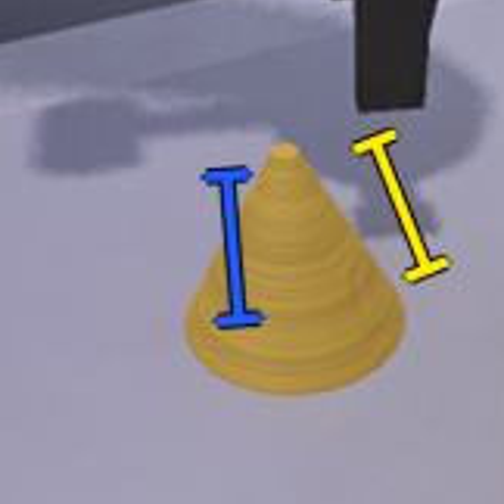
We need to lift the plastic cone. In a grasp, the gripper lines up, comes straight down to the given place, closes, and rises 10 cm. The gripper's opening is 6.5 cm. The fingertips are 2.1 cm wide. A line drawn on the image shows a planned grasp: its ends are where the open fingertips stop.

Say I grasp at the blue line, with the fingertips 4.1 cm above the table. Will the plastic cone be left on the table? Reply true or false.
true
